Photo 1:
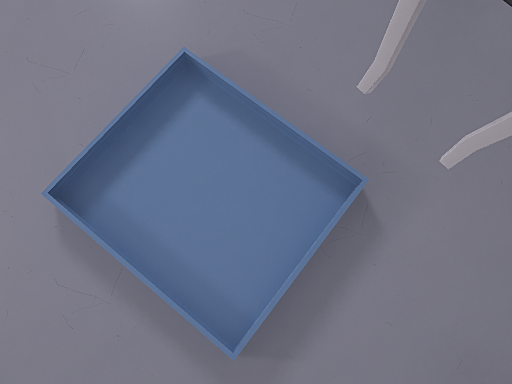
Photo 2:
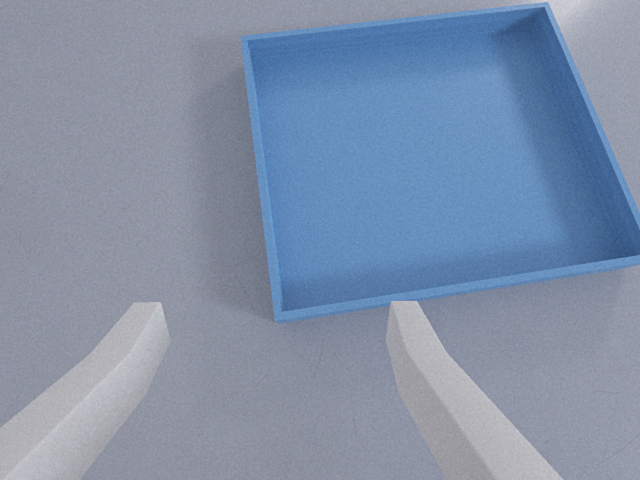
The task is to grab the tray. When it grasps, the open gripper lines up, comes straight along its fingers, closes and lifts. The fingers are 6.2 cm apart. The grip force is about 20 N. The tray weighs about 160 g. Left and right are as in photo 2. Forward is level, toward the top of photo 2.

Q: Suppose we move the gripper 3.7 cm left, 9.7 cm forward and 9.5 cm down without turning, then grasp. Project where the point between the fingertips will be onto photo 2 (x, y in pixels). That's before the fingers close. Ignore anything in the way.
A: (236, 167)

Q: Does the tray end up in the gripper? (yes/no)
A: yes
